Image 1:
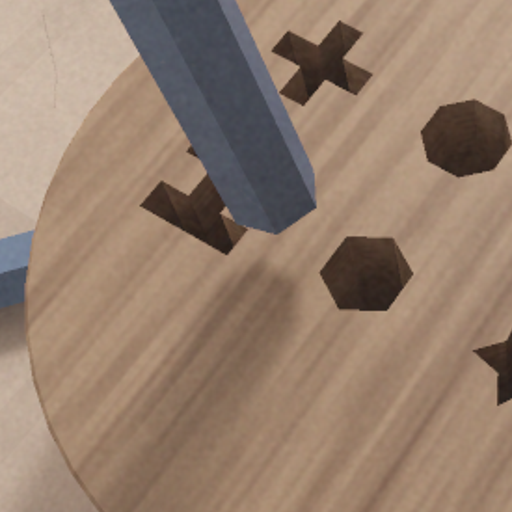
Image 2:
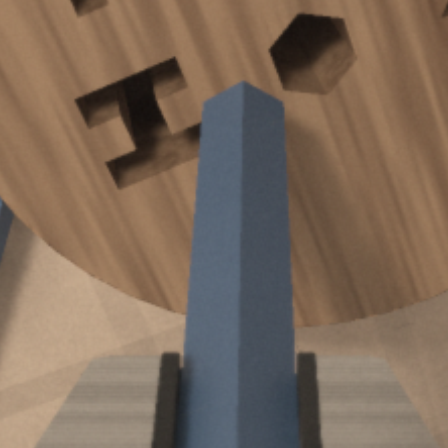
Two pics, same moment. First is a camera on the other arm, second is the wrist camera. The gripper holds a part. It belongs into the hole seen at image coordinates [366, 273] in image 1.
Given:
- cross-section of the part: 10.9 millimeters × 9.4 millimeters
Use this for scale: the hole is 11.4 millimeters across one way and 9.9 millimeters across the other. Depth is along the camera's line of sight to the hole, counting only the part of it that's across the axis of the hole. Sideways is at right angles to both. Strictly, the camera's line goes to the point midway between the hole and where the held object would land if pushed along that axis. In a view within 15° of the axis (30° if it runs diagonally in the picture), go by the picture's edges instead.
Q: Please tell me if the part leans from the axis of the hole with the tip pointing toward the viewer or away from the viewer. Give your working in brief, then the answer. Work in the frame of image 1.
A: If it were straight, the part would be seen about 31° from end-on
It's seen about 39° from end-on
Its rear end leans 39 - 31 = 8° away from the viewer, so its tip points toward the viewer
So: Toward

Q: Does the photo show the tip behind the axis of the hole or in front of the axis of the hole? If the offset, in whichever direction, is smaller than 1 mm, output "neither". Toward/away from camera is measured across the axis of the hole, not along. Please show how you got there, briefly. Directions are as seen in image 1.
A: Image 1: tip at (276, 199), hole at (366, 273)
Image 2: tip at (243, 121), hole at (313, 54)
Let g be the gap along the axis, d the offset away from image 1's camera, and s the offset to the right in image 1
s ≈ -7.7 mm
In image 1 it looks 10.8 mm out along the axis: 0.46 g + 0.89 d + 0.04 s = 10.8
In image 2 it looks 2.3 mm out along the axis: 0.39 g - 0.72 d - 0.58 s = 2.3
Solving: g = 8.9 mm, d = 7.9 mm
So: Behind

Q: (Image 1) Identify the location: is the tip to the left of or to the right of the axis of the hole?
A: Left

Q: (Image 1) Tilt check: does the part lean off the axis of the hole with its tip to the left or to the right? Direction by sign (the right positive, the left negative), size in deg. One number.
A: 6

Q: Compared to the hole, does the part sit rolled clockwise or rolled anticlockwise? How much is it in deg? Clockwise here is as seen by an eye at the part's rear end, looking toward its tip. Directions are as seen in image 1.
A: 20° clockwise

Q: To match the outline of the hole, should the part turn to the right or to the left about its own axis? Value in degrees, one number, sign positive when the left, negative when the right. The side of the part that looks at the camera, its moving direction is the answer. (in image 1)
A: -20

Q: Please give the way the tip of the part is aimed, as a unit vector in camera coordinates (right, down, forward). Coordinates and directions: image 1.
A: [0.12, 0.56, 0.82]

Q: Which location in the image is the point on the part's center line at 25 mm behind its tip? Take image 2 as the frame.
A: (241, 228)

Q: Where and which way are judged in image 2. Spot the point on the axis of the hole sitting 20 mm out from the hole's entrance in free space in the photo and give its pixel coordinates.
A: (349, 116)

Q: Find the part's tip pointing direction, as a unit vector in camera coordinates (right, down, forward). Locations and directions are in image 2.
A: [0.00, -0.60, 0.80]

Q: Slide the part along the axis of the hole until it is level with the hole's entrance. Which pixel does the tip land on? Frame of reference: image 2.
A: (232, 93)

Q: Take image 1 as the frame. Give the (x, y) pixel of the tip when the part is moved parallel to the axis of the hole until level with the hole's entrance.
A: (288, 235)
